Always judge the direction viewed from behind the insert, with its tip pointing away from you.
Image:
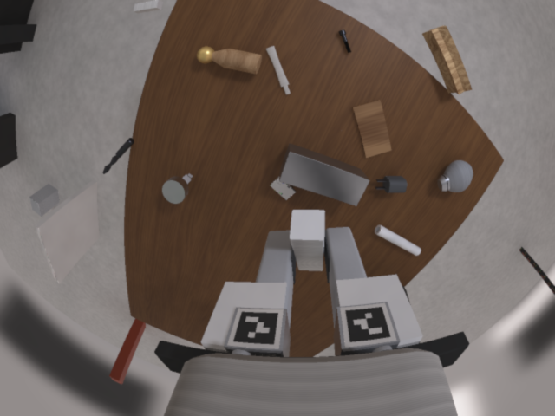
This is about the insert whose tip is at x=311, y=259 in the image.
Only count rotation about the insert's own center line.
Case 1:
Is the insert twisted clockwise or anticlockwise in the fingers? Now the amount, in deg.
Clockwise, 5.4 degrees
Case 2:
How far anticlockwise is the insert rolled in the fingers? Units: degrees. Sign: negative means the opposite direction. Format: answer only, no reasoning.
-5.4
